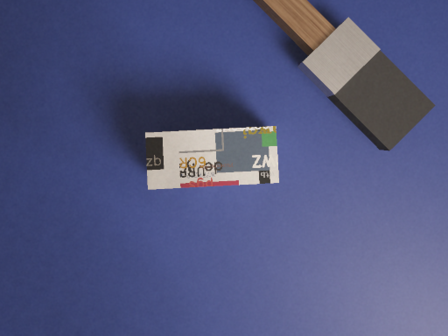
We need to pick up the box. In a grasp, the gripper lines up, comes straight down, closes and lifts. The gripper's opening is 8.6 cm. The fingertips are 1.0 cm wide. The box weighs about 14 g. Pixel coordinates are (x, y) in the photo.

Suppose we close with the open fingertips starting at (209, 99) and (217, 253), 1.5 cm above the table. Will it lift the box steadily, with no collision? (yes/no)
yes
